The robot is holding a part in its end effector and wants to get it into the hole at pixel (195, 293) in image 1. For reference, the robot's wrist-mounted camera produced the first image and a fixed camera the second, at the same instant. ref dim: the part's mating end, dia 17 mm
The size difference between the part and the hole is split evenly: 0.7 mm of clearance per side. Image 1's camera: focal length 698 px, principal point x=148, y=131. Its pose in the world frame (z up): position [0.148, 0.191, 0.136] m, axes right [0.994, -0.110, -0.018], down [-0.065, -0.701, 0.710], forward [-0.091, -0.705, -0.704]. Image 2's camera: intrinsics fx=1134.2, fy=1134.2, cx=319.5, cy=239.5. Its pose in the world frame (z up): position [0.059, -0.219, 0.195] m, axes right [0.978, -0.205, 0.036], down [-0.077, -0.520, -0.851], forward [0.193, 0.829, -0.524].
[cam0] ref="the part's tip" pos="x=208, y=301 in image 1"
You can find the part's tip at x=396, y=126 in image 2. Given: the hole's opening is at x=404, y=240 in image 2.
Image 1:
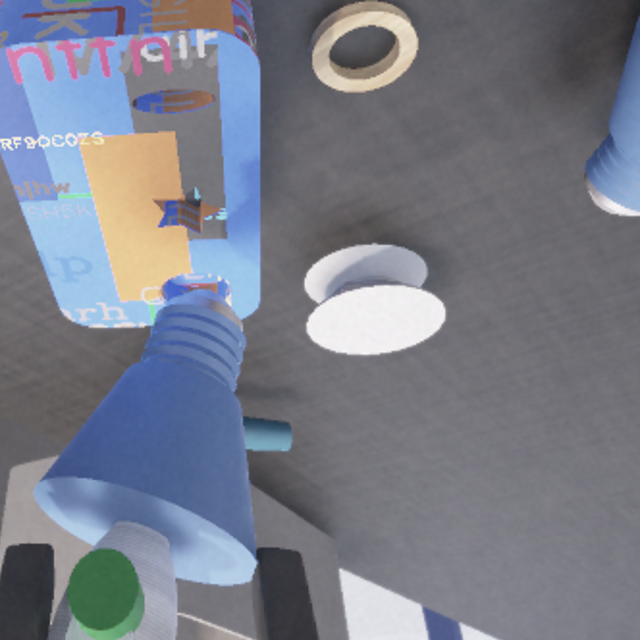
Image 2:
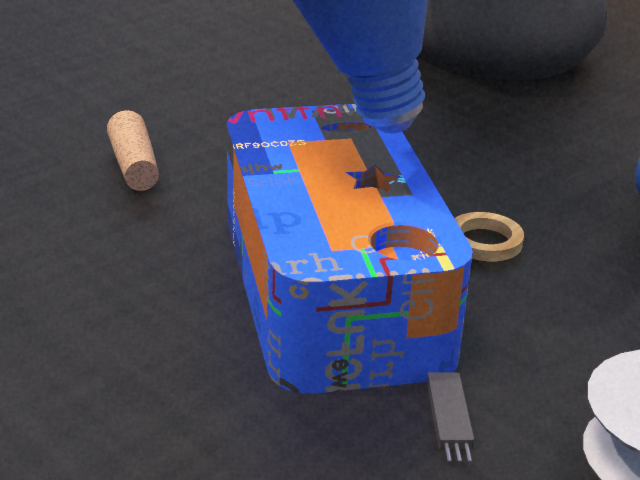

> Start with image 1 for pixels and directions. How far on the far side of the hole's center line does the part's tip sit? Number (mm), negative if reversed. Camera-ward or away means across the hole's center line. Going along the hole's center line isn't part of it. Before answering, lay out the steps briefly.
Image 1: leading end at x=208, y=301, hole at x=195, y=293
Image 2: leading end at x=396, y=126, hole at x=404, y=240
Let g be the gap along the axis, d the offset away from image 1's camera, and s the offset to the right in image 1
s ≈ 2.9 mm
In image 1 it looks 1.7 mm out along the axis: 0.85 g + 0.52 d = 1.7
In image 2 it looks 31.8 mm out along the axis: 0.85 g - 0.5 d + 0.14 s = 31.8
Solving: g = 19.8 mm, d = -29.1 mm
Answer: -29.1

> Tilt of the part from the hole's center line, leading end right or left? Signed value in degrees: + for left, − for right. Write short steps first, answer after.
Leading end at x=208, y=301
50 mm back along its center line: x=137, y=550
If it were straight, that would be at x=221, y=567
The difference has a component of 83.0 px left
At about 6.01 px/mm, that's 83.0 / 6.01 = 13.8 mm
Its back end leans asin(13.8 / 50) = 16° that way, so its leading end points right
Answer: -16

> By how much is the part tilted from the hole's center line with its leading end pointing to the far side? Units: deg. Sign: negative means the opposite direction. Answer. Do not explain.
+2
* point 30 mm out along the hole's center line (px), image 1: x=199, y=404
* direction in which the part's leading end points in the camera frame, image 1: [0.30, -0.66, 0.69]
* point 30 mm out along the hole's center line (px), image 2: x=413, y=140
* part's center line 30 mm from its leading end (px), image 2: x=372, y=28
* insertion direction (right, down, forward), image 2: [-0.04, 0.85, 0.52]
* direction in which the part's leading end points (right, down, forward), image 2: [0.24, 0.82, 0.51]
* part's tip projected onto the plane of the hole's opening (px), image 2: x=391, y=187
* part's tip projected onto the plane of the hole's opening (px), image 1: x=204, y=227

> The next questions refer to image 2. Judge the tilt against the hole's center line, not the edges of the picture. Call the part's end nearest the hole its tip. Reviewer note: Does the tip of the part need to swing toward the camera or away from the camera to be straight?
The tip needs to swing 2° toward the camera.

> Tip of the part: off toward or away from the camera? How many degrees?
Away, 2°

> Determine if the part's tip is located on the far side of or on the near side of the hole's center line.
far side

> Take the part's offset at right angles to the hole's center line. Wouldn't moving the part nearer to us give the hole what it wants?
Yes

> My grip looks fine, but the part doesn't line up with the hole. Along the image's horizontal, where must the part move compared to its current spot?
To the right of it.
